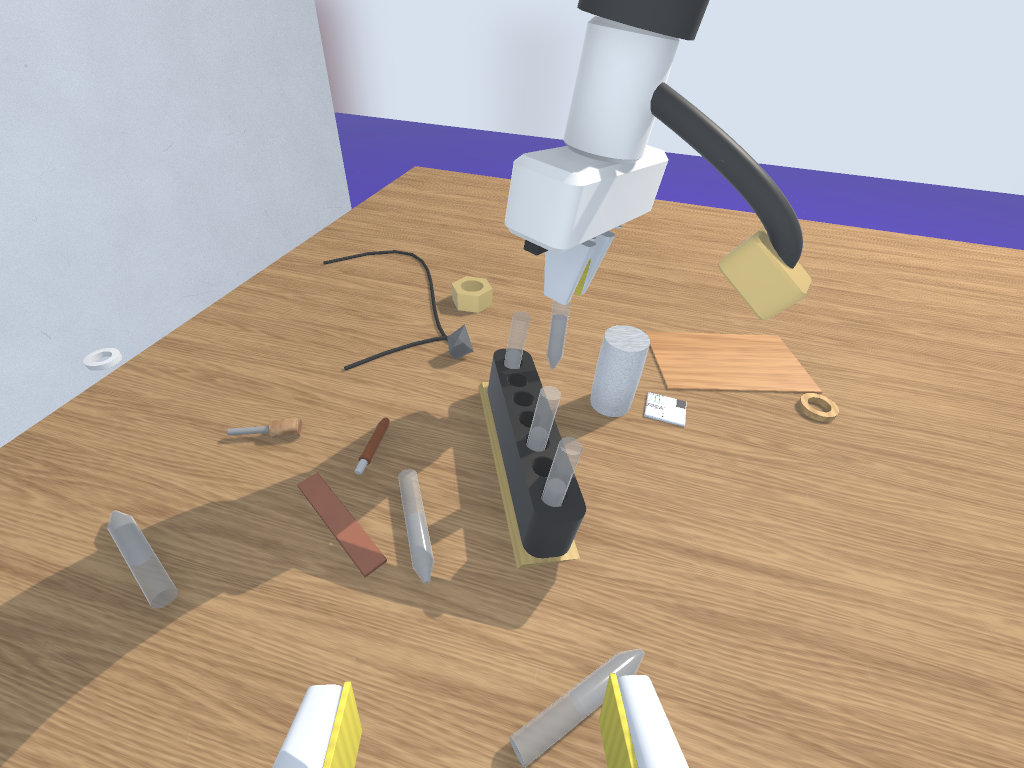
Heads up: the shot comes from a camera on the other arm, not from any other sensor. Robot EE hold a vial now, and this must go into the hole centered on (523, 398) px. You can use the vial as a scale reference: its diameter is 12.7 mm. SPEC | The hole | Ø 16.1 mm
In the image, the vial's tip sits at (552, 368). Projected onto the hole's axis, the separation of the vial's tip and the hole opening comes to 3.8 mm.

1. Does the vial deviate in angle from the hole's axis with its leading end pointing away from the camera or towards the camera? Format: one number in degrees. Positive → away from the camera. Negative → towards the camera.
-6
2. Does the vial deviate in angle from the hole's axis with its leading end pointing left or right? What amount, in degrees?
6° right
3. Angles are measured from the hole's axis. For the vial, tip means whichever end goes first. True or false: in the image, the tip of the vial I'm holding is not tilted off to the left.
True
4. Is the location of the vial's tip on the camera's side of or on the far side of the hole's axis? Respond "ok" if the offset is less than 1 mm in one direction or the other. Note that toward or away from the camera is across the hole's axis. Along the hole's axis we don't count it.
Far side
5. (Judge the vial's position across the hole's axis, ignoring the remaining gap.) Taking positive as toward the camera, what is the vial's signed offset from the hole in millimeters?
-38.3 mm
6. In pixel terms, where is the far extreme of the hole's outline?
(525, 391)
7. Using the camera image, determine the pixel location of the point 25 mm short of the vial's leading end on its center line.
(556, 340)
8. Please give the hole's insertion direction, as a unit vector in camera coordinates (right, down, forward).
[-0.15, 0.76, 0.63]
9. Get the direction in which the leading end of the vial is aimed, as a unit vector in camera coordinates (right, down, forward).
[-0.07, 0.84, 0.55]
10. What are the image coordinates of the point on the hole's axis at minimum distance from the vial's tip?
(524, 394)
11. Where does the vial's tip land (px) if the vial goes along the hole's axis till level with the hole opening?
(551, 372)
